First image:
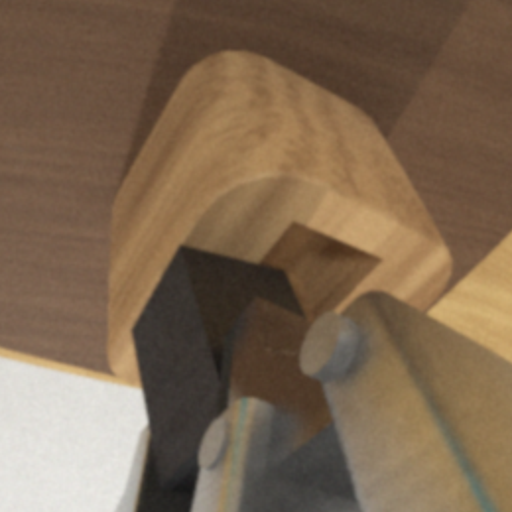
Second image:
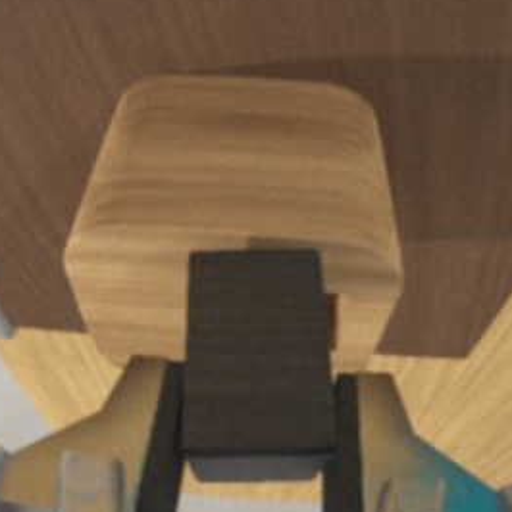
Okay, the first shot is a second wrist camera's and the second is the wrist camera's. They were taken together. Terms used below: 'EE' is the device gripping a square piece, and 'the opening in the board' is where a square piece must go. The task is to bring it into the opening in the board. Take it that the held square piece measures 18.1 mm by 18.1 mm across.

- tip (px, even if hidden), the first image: (205, 296)
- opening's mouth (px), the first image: (306, 279)
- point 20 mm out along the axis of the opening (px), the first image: (335, 382)
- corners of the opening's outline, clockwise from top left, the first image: (293, 220), (384, 259), (316, 327), (227, 300)
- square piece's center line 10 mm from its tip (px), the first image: (221, 346)
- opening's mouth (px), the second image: (293, 321)
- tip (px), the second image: (253, 279)
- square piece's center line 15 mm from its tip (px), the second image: (255, 371)
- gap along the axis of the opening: 2.5 mm
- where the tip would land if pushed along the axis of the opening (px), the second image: (254, 267)
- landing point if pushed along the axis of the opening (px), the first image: (204, 284)
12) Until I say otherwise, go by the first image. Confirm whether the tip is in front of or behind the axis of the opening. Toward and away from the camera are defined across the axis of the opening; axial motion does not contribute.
in front
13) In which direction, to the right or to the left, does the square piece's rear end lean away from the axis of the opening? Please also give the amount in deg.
7 deg right
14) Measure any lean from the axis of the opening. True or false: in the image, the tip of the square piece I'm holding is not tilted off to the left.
False
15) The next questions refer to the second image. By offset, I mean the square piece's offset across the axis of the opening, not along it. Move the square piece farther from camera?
Yes
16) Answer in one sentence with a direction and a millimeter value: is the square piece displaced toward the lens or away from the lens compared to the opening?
It is displaced 15.0 mm toward the lens.
